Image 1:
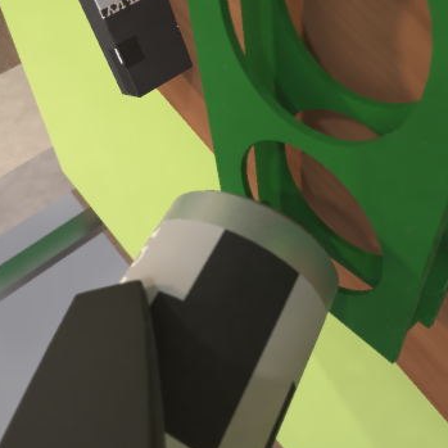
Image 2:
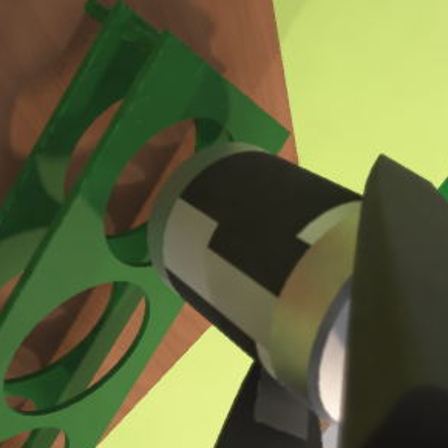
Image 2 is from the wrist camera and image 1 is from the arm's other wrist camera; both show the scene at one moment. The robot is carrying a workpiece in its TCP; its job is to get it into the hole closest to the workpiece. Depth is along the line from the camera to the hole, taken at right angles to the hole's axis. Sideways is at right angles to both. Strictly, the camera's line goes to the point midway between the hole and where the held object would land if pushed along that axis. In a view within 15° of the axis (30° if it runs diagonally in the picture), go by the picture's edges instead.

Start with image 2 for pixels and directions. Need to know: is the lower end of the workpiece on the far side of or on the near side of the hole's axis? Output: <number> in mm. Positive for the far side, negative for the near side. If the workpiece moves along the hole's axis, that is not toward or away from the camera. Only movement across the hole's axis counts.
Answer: +4.6

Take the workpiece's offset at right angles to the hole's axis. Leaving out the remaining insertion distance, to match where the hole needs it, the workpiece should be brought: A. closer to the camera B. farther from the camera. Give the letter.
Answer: A

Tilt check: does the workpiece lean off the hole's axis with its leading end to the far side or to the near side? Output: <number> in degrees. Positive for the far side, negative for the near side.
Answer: +22

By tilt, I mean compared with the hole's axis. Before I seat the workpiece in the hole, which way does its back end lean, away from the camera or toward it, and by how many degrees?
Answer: Toward the camera, by 22 degrees.

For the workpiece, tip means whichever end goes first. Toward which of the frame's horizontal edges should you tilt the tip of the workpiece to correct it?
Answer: Toward the top edge

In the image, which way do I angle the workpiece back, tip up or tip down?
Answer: Tip up

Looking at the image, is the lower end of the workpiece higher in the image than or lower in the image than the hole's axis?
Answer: Higher

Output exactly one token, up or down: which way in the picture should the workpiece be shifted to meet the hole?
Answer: down
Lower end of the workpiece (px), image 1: (251, 246)
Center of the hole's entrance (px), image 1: (303, 220)
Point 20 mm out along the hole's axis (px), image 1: (257, 256)
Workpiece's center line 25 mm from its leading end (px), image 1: (215, 313)
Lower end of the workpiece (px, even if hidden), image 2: (223, 222)
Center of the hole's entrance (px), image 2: (176, 196)
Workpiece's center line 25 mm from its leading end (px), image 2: (265, 249)
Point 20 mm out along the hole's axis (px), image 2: (218, 226)
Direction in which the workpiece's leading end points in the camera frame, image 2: [-0.68, -0.42, 0.60]
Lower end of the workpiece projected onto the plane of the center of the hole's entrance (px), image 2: (186, 196)
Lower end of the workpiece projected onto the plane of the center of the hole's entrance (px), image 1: (292, 215)
